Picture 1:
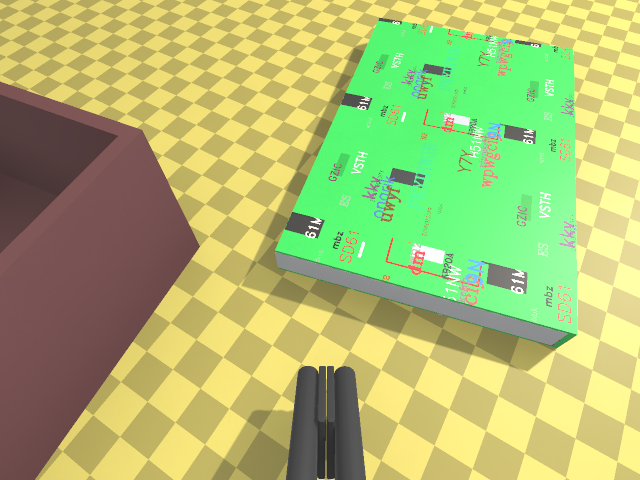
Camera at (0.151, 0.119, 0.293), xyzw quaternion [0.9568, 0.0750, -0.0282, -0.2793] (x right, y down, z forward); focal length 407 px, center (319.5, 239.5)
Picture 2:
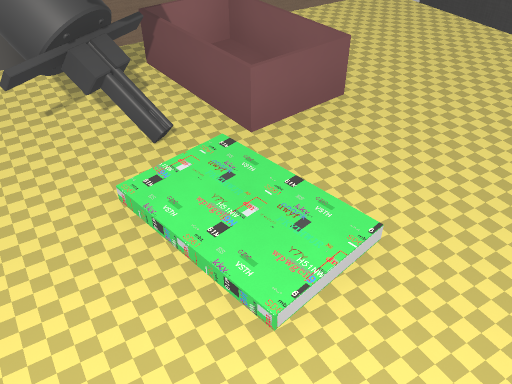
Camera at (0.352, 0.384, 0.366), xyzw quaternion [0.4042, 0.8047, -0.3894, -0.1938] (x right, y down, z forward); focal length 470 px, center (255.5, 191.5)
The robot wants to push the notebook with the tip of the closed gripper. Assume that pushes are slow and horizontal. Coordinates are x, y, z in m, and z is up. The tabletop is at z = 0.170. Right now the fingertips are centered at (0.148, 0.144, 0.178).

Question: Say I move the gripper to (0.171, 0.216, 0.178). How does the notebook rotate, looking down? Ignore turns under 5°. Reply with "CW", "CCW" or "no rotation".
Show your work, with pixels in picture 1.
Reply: The push goes from (326, 392) to (420, 194).
In picture 1, it goes mostly up.
The center of mass is at (446, 143).
The push's line passes through the center of mass.
Pushing up, through the center of mass, slides it with almost no turn.
Answer: no rotation
